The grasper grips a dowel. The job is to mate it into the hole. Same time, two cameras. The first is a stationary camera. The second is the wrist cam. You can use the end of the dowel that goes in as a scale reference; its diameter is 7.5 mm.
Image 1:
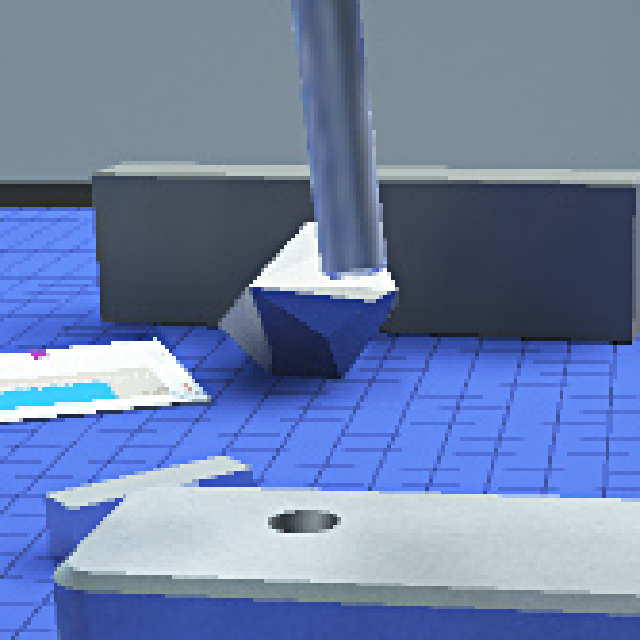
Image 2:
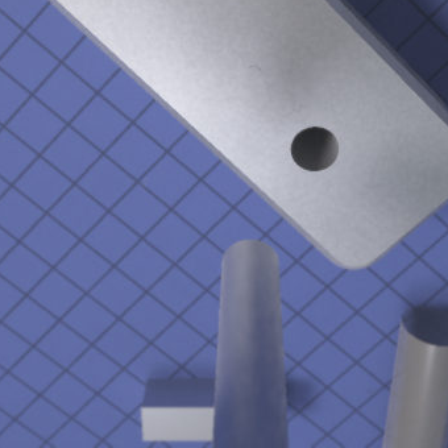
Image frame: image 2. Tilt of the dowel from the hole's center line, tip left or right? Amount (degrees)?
Right, 1 deg
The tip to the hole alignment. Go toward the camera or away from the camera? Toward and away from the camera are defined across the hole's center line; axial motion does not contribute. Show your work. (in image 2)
Image 2: tip at (250, 258), hole at (314, 149)
Image 1: tip at (354, 275), hole at (304, 521)
Let g be the gap along the axis, d the offset away from image 2's camera, and s the offset to the right in image 2
s ≈ -11.3 mm
In image 2 it looks 12.2 mm out along the axis: 0.41 g + 0.91 d + 0.11 s = 12.2
In image 1 it looks 27.5 mm out along the axis: 0.95 g + 0.25 d - 0.2 s = 27.5
Solving: g = 25.7 mm, d = 3.2 mm
Final answer: Toward
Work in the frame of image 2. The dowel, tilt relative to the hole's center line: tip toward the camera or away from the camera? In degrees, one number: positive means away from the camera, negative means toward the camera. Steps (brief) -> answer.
If it were straight, the dowel would be seen about 32° from end-on
It's seen about 41° from end-on
Its back end leans 41 - 32 = 9° away from the camera, so its tip points toward the camera
Final answer: -9
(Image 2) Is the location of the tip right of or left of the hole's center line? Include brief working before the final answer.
Tip at (250, 258), hole at (314, 149)
Gap along the axis ≈ 25.7 mm
Pushed straight in, it lands at (250, 174)
Its miss has a component of 67.0 px left
Scale that way ≈ 5.9 px/mm
Offset = 67.0 / 5.9 = 11.4 mm
Final answer: Left
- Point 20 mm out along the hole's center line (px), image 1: (297, 347)
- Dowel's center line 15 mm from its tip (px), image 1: (340, 141)
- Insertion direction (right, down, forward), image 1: [0.03, 0.95, 0.30]
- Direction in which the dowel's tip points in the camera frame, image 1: [0.11, 0.98, 0.18]
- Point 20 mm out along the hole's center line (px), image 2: (328, 206)
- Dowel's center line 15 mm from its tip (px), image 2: (250, 347)
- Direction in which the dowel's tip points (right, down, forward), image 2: [0.00, -0.40, 0.92]
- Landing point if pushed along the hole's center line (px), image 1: (360, 492)
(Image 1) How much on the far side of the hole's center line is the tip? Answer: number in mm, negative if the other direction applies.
9.8
